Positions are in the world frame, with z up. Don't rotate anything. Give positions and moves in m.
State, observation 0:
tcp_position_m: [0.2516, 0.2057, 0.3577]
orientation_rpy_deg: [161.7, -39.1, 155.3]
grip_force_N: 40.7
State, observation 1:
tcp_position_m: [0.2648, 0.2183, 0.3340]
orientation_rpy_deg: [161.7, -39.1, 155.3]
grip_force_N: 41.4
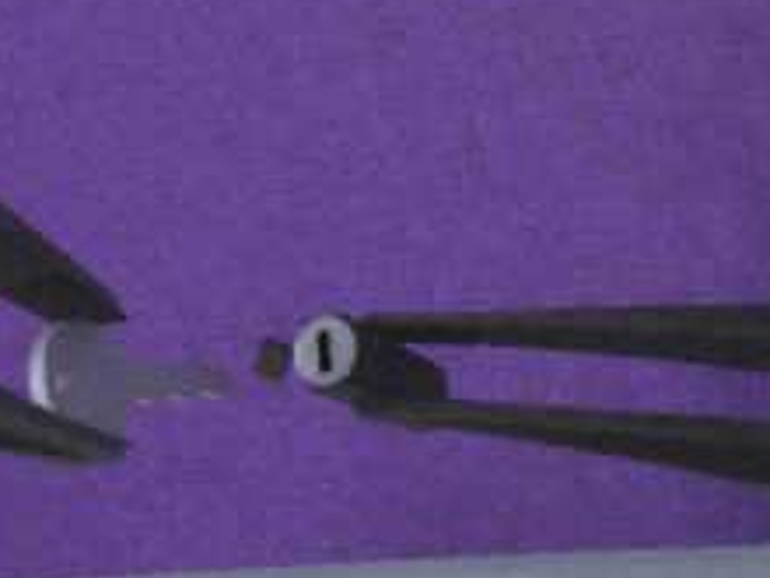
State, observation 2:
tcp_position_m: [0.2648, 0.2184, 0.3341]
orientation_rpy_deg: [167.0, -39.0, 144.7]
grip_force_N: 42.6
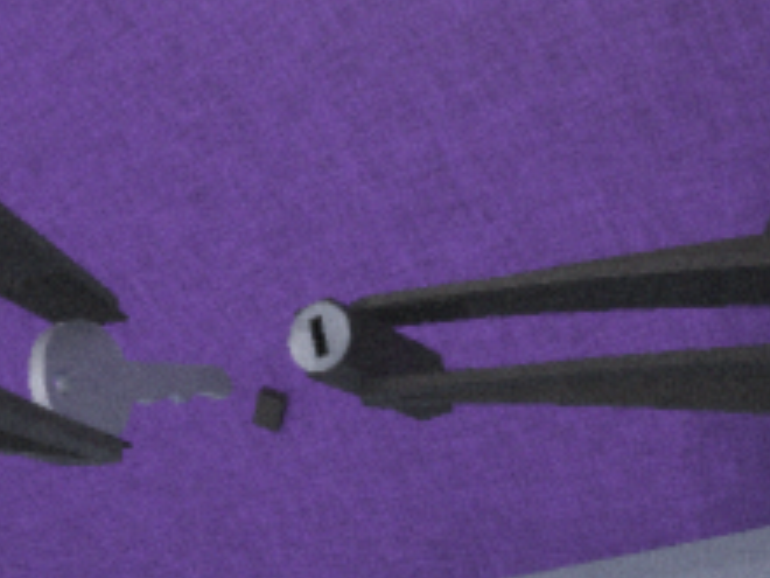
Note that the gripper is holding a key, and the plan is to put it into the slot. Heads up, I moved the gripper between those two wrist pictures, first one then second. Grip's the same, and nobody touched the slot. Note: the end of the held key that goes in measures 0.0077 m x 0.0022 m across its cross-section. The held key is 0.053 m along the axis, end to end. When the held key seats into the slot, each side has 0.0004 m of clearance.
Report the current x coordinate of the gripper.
0.2648
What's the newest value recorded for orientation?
[167.0, -39.0, 144.7]
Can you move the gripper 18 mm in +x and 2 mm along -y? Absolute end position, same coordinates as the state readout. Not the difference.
[0.2828, 0.2164, 0.3341]
